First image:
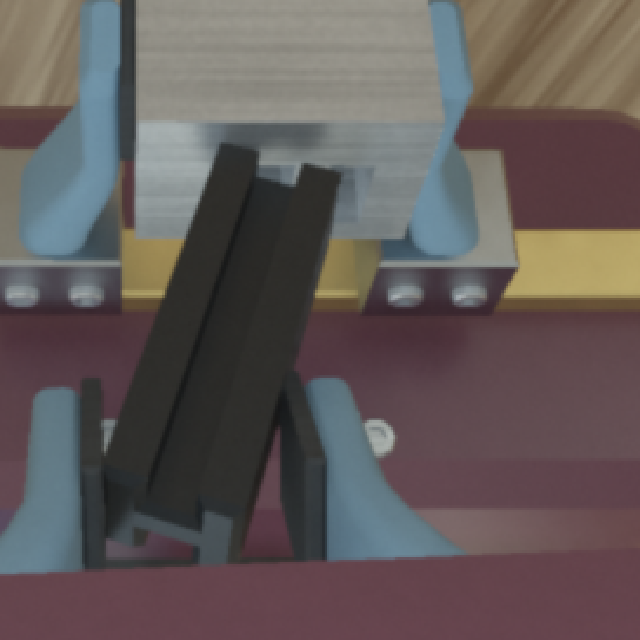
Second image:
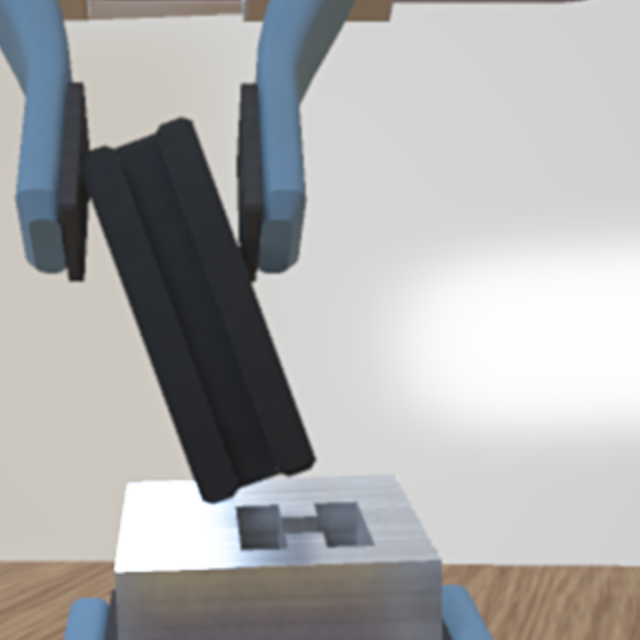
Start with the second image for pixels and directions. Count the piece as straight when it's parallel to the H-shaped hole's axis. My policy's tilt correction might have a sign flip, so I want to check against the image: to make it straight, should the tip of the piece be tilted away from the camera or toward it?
The tip should be tilted away from the camera.
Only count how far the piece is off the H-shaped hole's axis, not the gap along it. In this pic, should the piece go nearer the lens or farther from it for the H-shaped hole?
Nearer
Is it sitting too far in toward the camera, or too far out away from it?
Too far out away from it
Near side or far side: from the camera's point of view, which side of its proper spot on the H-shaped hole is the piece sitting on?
Far side
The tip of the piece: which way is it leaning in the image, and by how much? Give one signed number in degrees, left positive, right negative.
-18.8°
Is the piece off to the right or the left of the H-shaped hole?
It's off to the left.
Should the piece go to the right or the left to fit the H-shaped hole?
It should go to the right.
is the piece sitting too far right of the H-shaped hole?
no
